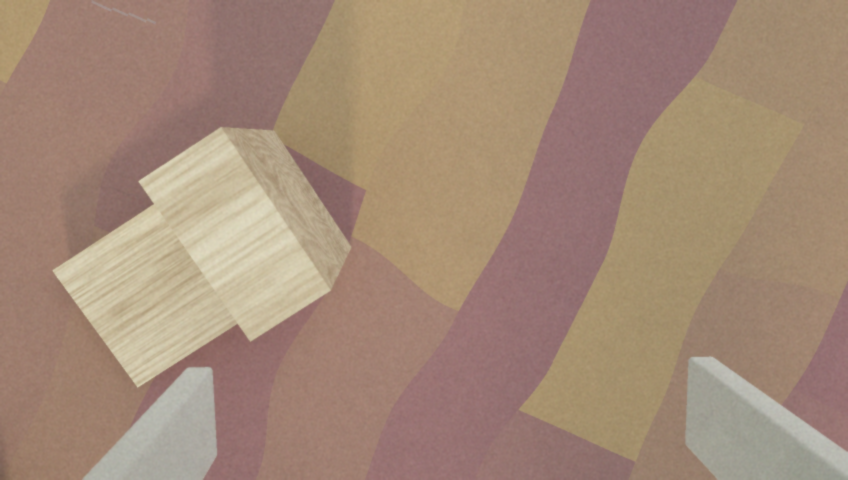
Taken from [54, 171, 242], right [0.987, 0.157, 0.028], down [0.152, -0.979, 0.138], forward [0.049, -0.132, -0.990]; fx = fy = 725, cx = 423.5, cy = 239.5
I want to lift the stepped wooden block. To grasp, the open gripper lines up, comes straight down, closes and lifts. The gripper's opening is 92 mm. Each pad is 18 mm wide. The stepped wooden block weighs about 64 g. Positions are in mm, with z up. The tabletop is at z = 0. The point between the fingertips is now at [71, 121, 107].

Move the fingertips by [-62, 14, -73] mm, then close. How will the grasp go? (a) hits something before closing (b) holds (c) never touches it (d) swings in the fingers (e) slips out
b

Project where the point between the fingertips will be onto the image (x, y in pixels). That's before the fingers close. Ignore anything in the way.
[232, 238]

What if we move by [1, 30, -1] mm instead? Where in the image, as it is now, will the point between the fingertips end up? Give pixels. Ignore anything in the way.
[481, 258]

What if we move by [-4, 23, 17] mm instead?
[457, 311]

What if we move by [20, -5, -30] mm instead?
[522, 392]

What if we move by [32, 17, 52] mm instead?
[755, 469]

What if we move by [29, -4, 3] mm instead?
[599, 454]

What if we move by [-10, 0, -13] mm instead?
[401, 378]
